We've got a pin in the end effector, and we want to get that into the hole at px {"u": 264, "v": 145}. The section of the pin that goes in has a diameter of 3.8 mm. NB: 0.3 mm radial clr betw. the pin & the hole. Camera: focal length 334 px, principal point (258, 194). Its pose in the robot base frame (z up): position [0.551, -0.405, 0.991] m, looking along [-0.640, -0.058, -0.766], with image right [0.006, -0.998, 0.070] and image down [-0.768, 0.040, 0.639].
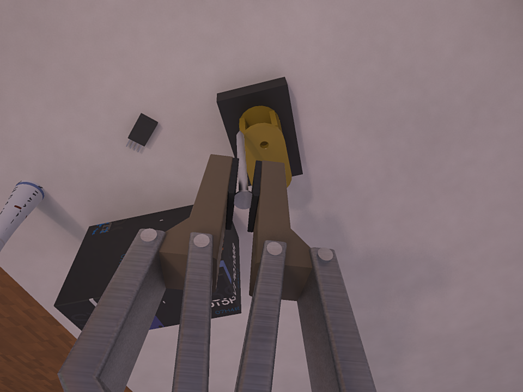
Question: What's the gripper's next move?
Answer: Swing the pin's rear end 4° farther from the camera, pivoting on its tip. Move the pin 12.1 mm right and 10.9 mm farther from the camera. Then guide it straight in.
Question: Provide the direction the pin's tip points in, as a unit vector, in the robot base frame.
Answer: [-0.07, 0.00, -1.00]
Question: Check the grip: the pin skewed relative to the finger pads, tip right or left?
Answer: left
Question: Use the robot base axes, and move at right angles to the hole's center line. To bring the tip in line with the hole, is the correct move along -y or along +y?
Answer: -y
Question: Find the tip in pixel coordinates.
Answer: (239, 131)
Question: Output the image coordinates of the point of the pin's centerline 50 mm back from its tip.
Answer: (243, 184)
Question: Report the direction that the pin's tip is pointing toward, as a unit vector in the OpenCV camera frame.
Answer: [-0.07, -0.58, 0.81]
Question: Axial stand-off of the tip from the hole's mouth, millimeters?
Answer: 1.1 mm
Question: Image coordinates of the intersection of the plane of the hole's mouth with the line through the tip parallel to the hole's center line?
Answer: (239, 129)
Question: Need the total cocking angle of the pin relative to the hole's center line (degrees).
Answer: 4°
